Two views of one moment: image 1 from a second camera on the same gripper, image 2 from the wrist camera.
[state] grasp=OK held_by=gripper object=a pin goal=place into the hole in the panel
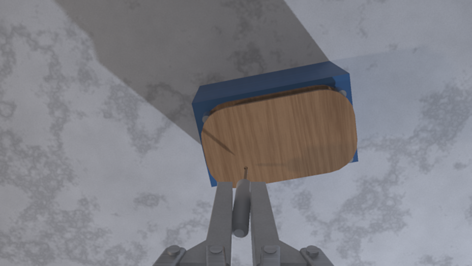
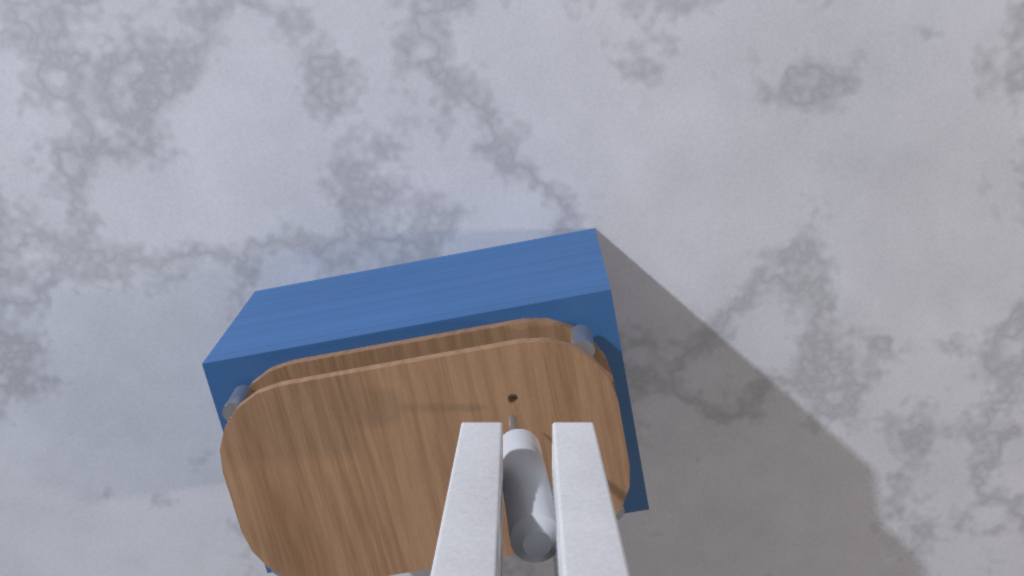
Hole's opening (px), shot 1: (245, 168)
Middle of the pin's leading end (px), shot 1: (246, 168)
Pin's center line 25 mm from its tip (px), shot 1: (243, 190)
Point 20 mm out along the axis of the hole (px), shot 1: (246, 182)
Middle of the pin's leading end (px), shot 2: (511, 414)
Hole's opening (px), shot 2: (512, 398)
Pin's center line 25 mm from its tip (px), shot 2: (520, 459)
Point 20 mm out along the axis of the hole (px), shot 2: (512, 439)
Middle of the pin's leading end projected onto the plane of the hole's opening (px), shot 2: (511, 406)
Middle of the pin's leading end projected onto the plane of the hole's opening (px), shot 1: (246, 165)
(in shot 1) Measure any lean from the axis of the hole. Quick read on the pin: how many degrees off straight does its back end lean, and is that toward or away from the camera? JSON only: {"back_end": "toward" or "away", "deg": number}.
{"back_end": "away", "deg": 5}
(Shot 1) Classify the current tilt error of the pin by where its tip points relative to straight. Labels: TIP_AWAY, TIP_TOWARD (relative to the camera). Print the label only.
TIP_TOWARD
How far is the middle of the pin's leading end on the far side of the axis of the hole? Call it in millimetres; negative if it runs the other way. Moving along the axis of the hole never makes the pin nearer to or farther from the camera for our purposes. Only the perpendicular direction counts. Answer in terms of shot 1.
-1.8
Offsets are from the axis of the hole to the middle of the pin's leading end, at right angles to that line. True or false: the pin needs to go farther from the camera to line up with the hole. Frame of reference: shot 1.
True
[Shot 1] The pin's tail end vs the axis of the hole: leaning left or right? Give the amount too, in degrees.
5° left
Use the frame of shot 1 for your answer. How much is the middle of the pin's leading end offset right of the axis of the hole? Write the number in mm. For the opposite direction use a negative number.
0.3
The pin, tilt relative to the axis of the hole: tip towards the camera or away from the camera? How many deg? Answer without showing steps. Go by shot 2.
5° away
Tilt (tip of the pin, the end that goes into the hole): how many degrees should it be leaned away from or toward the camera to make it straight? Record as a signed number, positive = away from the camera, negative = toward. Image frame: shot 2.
-5°
